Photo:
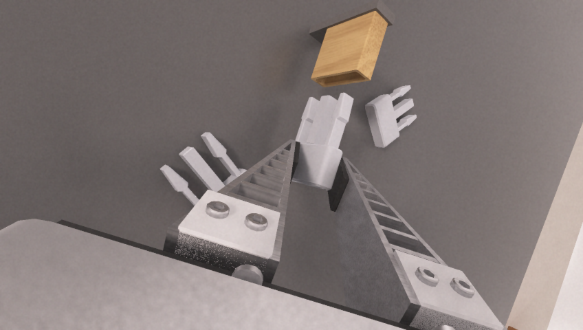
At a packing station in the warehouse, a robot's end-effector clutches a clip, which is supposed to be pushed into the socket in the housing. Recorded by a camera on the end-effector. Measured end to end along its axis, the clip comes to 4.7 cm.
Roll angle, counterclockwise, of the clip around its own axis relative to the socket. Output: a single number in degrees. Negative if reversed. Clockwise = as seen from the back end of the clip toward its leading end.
1
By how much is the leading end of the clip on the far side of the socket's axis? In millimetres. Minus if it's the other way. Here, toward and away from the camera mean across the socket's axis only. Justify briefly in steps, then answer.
Leading end at (330, 98), socket at (338, 79)
Gap along the axis ≈ 11.5 mm
Pushed straight in, it lands at (336, 78)
Its miss has a component of 0.8 px to the near side
Scale that way ≈ 0.78 px/mm
Offset = 0.8 / 0.78 = 1.0 mm
So: -1.0
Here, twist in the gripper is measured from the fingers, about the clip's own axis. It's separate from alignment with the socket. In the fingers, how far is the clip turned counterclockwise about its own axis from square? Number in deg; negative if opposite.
-32
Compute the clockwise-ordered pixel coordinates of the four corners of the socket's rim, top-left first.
(314, 79), (356, 71), (366, 79), (323, 85)
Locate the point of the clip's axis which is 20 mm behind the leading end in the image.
(318, 133)
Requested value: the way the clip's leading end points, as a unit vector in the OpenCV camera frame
[0.31, -0.95, 0.09]
